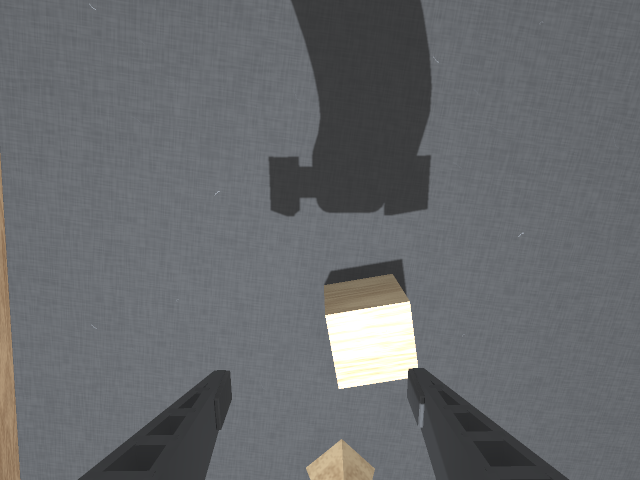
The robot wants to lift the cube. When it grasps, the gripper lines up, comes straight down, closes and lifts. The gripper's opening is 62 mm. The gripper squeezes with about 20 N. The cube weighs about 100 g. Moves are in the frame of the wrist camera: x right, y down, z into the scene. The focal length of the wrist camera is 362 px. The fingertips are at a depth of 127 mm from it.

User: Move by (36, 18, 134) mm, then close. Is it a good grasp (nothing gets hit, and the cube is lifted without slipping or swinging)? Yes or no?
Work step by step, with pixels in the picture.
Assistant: Open fingertips: (326, 335) and (412, 334)
Their height above the table: 34 mm
Way in: clear.
The fingers overlap it by 21 mm from their tips.
Width at the pads: 57 mm
Once gripped, the pads press on it about 10° from head-on.
Weight: about 100 g
Center of mass: (367, 327), 3 mm horizontally from the middle of where it's gripped
The pads can hold that.
Answer: Yes

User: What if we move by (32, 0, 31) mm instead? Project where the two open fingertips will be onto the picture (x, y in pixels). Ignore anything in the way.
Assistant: (321, 356) and (463, 354)

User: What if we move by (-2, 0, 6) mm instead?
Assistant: (230, 377) and (397, 375)

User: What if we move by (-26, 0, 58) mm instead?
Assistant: (209, 338) and (329, 337)

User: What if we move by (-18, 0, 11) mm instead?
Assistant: (190, 372) and (352, 371)
